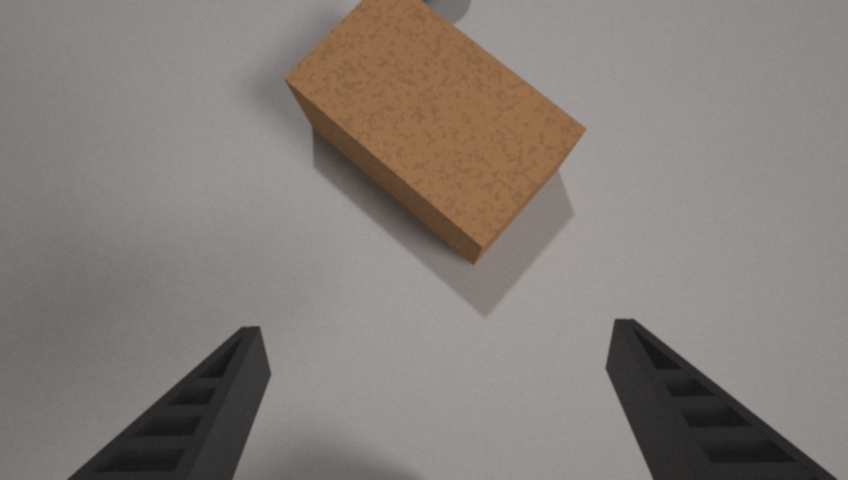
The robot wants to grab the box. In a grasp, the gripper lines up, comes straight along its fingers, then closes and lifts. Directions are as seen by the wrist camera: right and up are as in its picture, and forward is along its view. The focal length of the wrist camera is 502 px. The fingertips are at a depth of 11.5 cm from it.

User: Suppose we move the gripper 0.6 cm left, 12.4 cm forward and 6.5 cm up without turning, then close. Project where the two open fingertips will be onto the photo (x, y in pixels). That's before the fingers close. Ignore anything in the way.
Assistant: (334, 157) and (499, 152)

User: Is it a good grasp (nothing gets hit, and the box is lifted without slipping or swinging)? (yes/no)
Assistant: no
